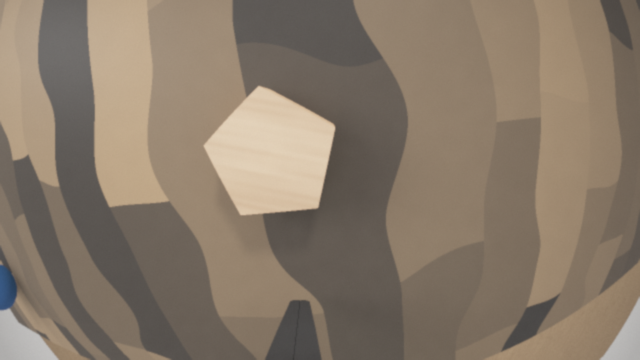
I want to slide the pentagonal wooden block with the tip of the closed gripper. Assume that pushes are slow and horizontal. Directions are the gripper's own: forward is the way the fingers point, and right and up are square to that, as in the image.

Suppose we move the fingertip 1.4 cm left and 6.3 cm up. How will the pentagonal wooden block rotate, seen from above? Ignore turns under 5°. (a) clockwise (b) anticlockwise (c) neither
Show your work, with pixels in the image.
The push goes from (300, 304) to (255, 169).
In the image, it goes mostly up.
The center of mass is at (273, 153).
The push's line passes left of the center of mass.
Pushing up, left of the center of mass, turns it clockwise.
Answer: a

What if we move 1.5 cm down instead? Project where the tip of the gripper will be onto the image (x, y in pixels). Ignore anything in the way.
(302, 327)

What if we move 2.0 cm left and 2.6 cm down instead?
(265, 337)

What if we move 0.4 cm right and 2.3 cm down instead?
(310, 336)

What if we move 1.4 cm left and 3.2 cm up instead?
(263, 244)
